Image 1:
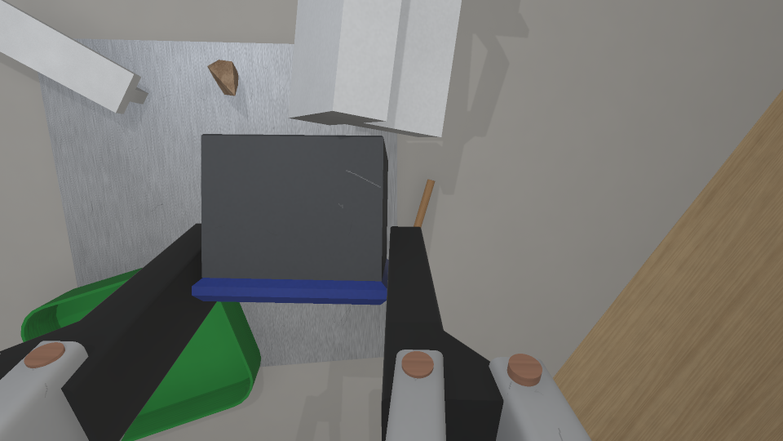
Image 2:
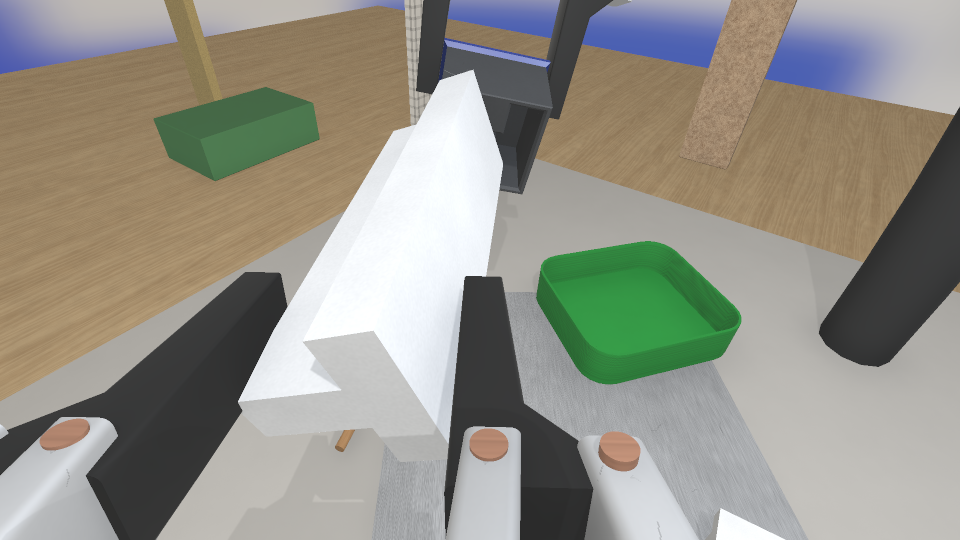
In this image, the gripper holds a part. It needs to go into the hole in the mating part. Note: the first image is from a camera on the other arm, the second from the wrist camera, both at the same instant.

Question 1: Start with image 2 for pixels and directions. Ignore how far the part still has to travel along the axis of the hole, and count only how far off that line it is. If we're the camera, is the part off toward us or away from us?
toward us

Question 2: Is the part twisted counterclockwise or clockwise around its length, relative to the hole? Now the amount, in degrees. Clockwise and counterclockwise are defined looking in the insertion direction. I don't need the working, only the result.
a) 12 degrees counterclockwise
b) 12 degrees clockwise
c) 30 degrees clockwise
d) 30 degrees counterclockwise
d

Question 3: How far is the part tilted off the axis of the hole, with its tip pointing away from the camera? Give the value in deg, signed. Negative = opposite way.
7

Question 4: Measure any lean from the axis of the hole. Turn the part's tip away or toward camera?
toward
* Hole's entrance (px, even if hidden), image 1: [312, 148]
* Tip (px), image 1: [373, 127]
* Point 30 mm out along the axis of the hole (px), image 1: [313, 37]
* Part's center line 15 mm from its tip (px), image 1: [380, 66]
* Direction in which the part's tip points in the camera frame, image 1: [-0.13, 0.98, 0.16]
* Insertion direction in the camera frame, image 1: [-0.01, 1.00, 0.04]
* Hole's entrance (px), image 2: [485, 145]
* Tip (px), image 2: [443, 132]
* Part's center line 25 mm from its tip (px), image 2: [430, 164]
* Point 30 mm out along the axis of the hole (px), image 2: [484, 194]
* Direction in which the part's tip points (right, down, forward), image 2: [0.12, -0.65, 0.75]
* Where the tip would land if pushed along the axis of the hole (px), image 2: [444, 125]
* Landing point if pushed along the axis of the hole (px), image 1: [373, 146]
